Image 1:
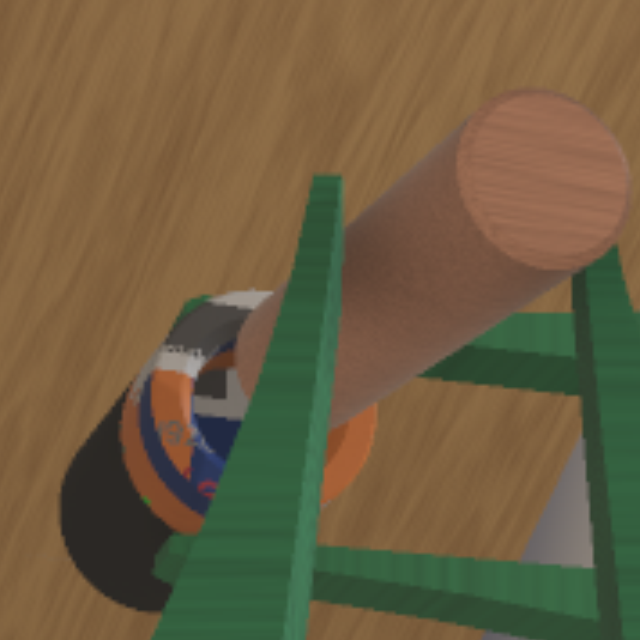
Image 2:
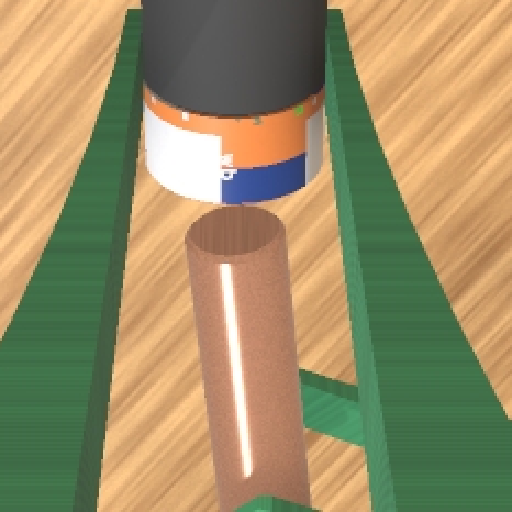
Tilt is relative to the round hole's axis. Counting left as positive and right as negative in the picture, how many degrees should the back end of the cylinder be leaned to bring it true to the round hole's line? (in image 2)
5°
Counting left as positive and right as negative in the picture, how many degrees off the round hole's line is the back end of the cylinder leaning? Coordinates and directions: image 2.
-5°
